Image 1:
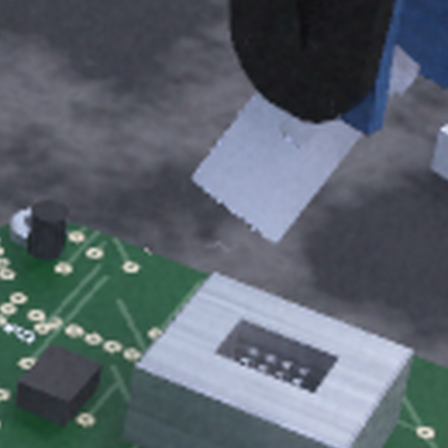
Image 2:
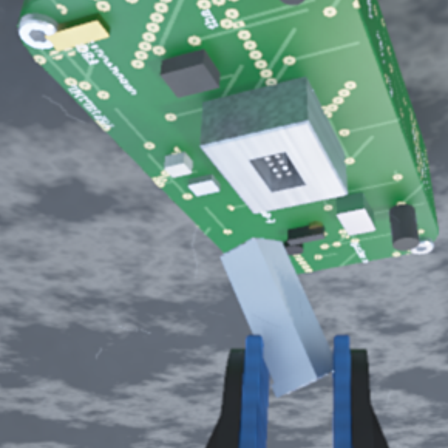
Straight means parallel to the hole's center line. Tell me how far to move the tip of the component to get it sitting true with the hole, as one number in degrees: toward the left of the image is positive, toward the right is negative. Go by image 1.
-25°
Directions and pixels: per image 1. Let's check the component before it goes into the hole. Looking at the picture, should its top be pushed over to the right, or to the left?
Left
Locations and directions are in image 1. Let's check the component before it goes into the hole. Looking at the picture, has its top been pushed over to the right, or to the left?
Right
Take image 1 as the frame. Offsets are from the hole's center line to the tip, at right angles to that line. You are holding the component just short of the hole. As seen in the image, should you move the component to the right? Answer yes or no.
Yes
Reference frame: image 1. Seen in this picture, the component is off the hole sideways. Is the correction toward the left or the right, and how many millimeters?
Toward the right, 6.9 mm
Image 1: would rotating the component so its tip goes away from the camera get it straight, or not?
yes
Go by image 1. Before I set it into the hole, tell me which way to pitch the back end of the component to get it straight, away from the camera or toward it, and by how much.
Toward the camera by 11°
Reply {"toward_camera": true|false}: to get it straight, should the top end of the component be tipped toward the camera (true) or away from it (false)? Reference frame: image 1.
{"toward_camera": true}
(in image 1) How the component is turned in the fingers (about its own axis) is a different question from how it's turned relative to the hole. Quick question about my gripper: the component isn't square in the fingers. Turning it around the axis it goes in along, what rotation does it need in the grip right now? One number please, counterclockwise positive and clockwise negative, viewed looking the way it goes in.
-20°
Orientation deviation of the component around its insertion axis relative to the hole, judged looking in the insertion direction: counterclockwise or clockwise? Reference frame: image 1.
counterclockwise
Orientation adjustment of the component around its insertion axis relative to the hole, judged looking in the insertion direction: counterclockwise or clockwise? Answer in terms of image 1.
clockwise
